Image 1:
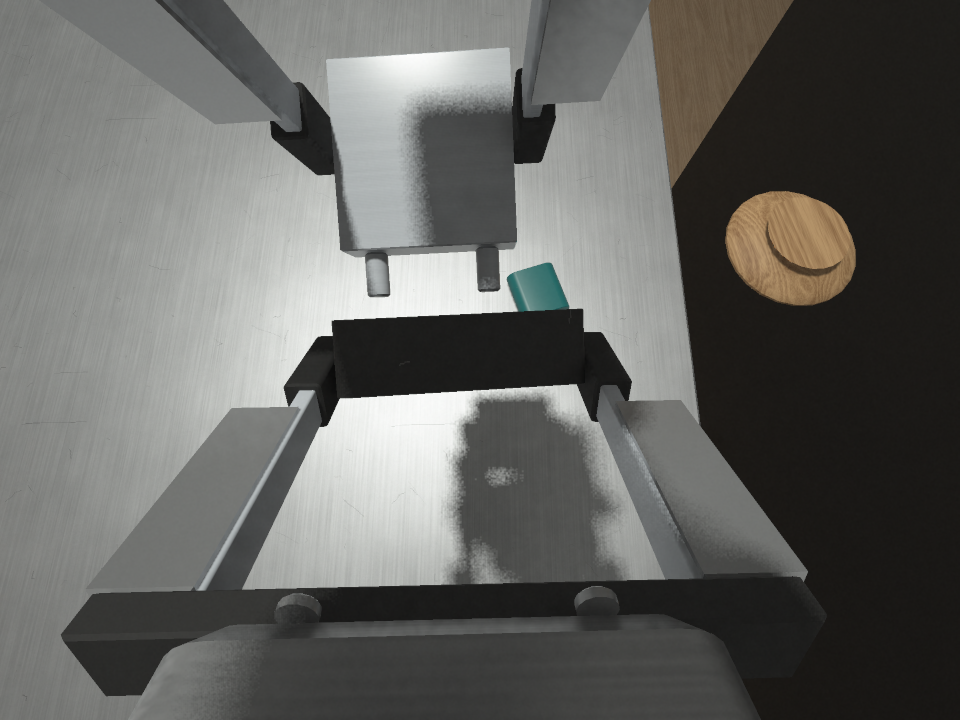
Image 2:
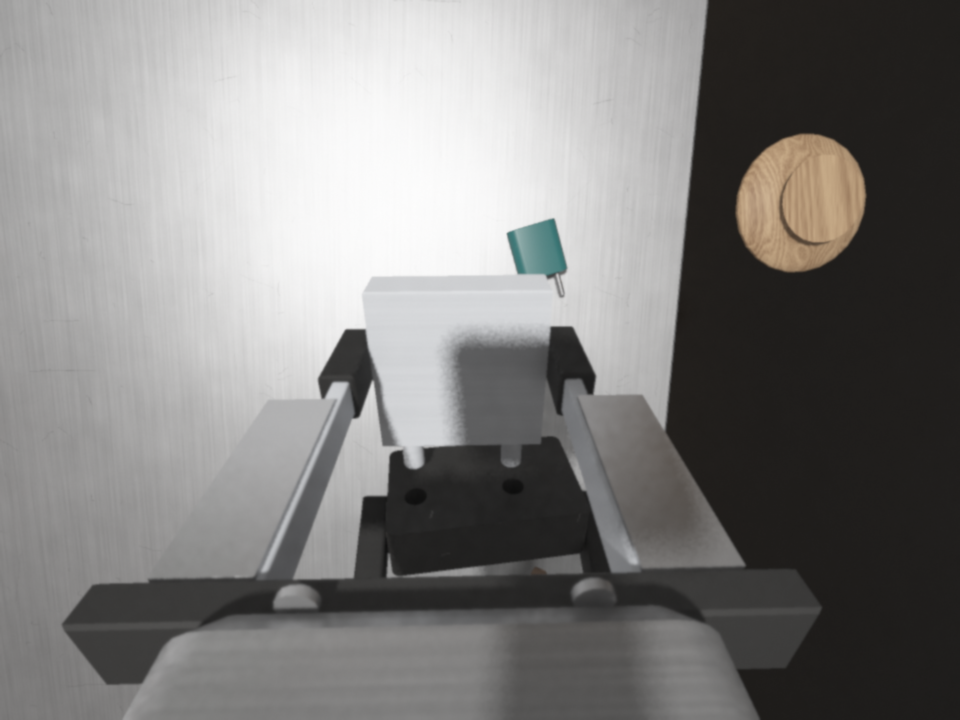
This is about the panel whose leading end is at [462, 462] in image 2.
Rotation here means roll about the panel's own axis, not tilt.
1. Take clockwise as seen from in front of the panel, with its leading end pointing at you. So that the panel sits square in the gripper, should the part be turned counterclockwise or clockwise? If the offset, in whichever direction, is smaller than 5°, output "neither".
neither

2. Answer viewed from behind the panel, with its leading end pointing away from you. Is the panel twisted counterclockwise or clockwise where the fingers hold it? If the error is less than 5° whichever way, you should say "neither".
neither
